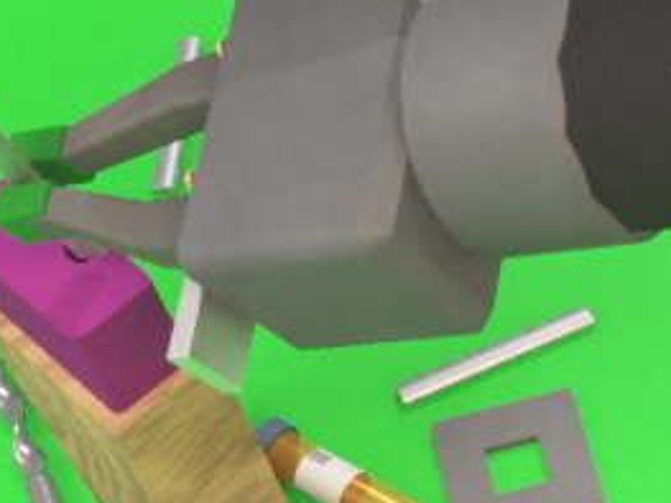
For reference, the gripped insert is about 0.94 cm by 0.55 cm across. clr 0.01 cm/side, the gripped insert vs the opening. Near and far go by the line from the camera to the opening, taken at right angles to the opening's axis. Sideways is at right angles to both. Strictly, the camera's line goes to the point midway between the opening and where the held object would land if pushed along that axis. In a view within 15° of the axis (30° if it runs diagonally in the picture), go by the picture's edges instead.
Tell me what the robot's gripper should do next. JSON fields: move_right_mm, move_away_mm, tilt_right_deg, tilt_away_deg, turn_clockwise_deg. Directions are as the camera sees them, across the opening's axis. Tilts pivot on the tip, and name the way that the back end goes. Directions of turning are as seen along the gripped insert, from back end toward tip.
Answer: {"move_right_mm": -3.2, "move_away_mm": 7.3, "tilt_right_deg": 9, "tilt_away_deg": 6, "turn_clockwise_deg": 35}
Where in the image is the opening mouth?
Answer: [77, 251]
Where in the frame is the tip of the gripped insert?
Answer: [90, 250]
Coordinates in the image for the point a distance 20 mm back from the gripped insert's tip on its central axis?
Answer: [57, 215]
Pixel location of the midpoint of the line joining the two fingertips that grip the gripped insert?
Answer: [18, 188]
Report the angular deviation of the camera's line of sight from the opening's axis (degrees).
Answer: 41
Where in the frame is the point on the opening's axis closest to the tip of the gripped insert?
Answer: [69, 237]
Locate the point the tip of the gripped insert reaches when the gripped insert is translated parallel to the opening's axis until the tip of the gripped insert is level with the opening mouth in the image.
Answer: [98, 265]
